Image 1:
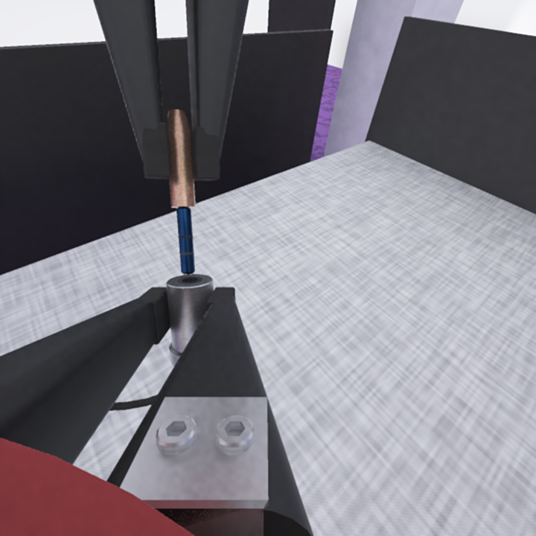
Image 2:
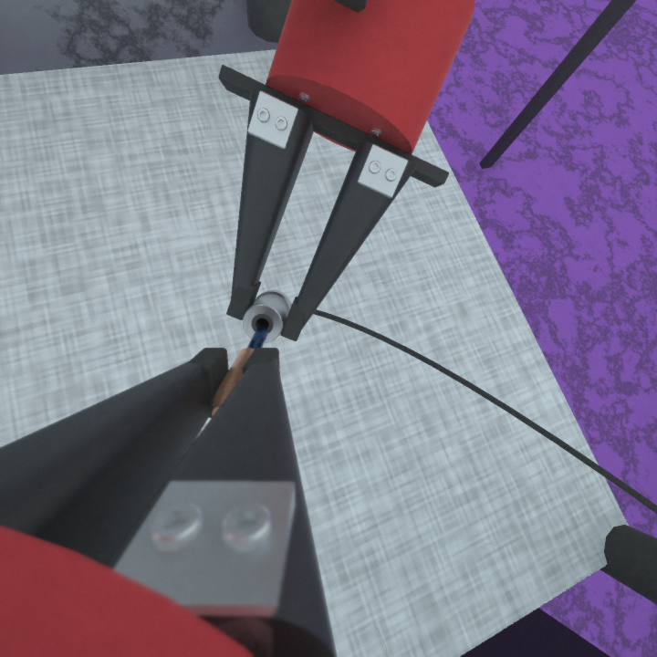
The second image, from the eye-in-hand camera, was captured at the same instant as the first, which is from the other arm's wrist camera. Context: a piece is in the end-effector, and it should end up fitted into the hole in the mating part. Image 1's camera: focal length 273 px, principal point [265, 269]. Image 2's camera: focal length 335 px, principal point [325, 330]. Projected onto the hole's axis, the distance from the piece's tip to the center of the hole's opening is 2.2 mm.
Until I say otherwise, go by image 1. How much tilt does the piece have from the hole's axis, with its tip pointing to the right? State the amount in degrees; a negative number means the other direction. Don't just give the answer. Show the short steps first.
Tip at [188, 273]
50 mm back along its center line: [180, 160]
If it were straight, that would be at [179, 157]
The difference has a component of 0.5 px to the right
At about 2.46 px/mm, that's 0.5 / 2.46 = 0.2 mm
Its rear end leans asin(0.2 / 50) = 0° that way
=> 0
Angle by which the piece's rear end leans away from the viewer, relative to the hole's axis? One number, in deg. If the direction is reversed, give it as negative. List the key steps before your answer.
If it were straight, the piece would be seen about 75° from end-on
It's seen about 81° from end-on
Its rear end leans 81 - 75 = 6° away from the viewer, so its tip points toward the viewer
=> +6
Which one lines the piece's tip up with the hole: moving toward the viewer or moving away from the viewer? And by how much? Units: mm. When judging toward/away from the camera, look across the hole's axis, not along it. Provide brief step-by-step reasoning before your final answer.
Image 1: tip at [188, 273], hole at [190, 280]
Image 2: tip at [262, 331], hole at [262, 324]
Let g be the gap along the axis, d the offset away from image 1's camera, and s the offset to the right in image 1
s ≈ -0.5 mm
In image 1 it looks 3.1 mm out along the axis: 0.96 g + 0.29 d = 3.1
In image 2 it looks 3.1 mm out along the axis: 0.31 g + 0.83 d + 0.45 s = 3.1
Solving: g = 2.3 mm, d = 3.2 mm
=> toward, 3.2 mm
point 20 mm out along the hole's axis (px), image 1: [186, 236]
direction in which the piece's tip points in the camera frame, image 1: [0.03, 0.99, 0.15]
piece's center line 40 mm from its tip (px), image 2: [243, 370]
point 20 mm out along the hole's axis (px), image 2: [254, 335]
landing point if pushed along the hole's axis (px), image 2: [263, 330]
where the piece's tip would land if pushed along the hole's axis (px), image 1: [188, 278]
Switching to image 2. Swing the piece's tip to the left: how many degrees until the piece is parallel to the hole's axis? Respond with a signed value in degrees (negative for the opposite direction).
+1
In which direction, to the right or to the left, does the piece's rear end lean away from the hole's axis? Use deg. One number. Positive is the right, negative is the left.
-1
